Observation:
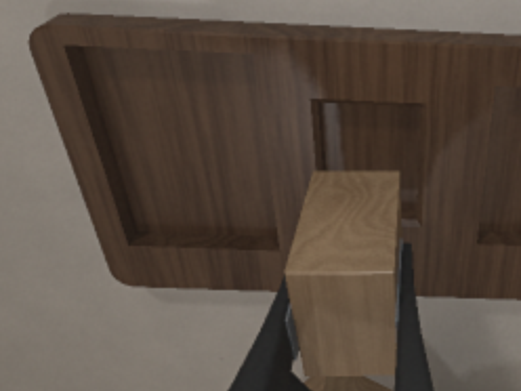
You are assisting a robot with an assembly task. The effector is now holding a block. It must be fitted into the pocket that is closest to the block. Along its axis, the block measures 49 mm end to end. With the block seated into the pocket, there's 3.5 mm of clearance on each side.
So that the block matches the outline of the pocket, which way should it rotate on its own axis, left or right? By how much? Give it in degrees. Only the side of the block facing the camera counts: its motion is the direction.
Right, 3 degrees

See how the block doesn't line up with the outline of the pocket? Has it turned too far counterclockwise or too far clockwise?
counterclockwise

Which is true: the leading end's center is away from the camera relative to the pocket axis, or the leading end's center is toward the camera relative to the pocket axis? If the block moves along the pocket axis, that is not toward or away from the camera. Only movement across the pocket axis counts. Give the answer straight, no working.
Away

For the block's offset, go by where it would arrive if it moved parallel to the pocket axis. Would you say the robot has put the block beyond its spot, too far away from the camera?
Yes

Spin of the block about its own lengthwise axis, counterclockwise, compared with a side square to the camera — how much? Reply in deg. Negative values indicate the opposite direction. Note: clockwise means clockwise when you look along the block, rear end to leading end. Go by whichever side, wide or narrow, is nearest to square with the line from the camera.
11
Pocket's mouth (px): x=370, y=167
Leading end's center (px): x=360, y=221
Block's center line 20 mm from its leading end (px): x=355, y=258
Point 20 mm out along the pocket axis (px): x=365, y=198
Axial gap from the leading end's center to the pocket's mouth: 20.8 mm
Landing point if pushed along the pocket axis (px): x=366, y=187
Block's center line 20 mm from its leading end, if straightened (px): x=354, y=258
